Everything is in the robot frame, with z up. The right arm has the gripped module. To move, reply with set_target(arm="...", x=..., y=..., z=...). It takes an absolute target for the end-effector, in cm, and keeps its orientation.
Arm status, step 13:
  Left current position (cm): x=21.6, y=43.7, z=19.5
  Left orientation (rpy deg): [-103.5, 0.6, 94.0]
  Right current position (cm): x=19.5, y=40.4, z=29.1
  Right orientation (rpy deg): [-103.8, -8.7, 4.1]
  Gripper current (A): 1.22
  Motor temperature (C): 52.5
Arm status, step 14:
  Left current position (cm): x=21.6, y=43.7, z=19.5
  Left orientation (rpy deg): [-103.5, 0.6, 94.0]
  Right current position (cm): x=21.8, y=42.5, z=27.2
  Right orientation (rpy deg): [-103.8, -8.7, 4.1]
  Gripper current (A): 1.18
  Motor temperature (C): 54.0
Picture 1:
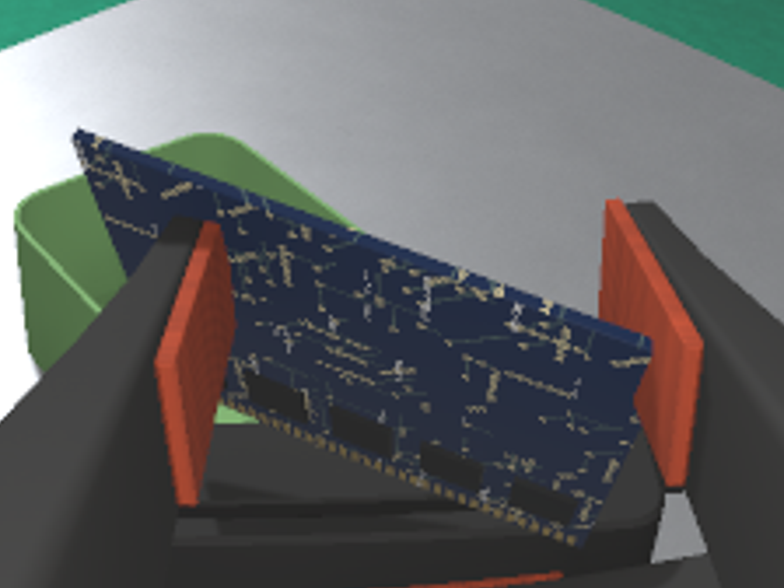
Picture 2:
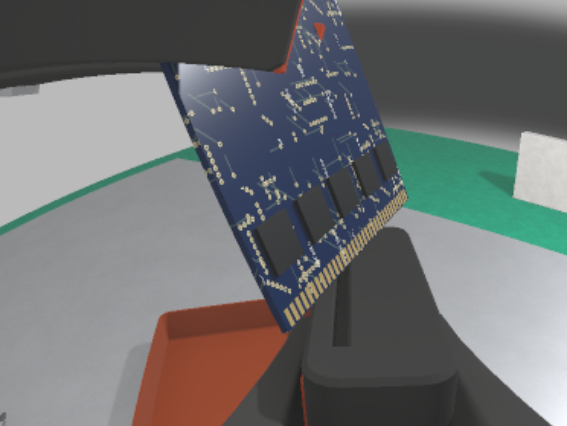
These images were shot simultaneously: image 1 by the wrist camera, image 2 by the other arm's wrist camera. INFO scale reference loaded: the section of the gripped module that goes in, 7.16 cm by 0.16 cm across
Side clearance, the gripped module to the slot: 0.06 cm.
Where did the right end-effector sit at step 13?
x=19.5, y=40.4, z=29.1
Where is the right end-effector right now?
x=21.8, y=42.5, z=27.2
